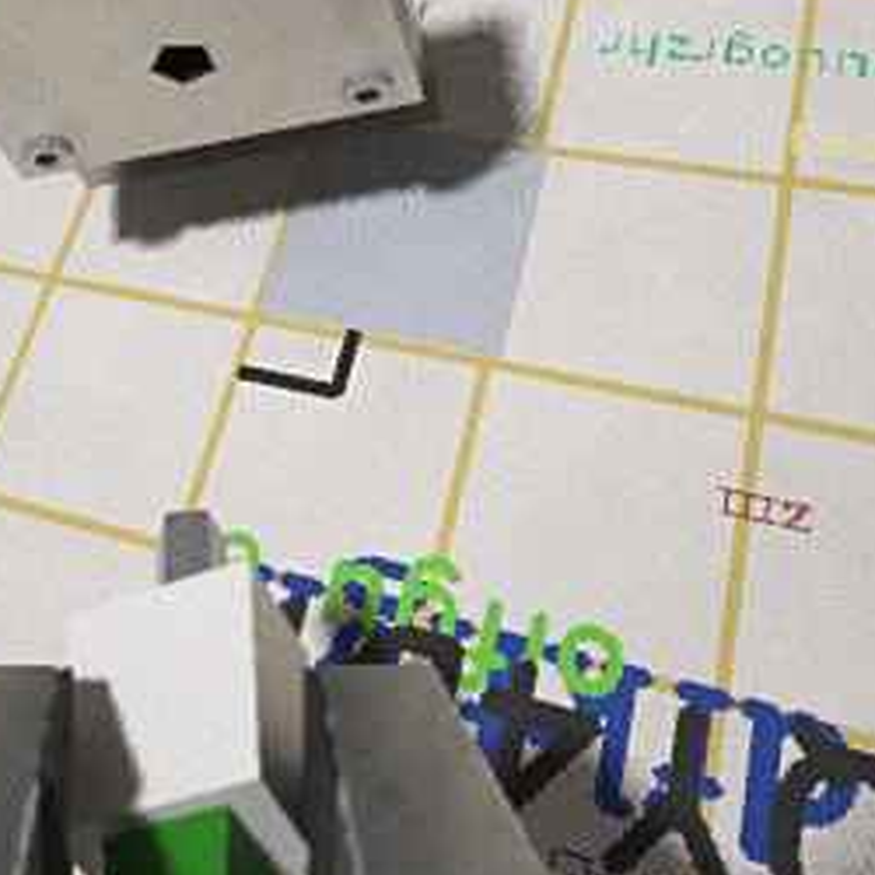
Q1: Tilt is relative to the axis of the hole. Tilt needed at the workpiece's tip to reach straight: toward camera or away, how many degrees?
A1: Toward, 22°

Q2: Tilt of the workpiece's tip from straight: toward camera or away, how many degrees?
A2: Away, 22°

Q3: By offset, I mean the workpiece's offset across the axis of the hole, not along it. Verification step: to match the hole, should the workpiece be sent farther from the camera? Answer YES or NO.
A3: NO

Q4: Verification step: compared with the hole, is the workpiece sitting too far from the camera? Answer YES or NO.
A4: YES

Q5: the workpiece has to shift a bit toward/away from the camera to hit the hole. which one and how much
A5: toward, 1.9 mm
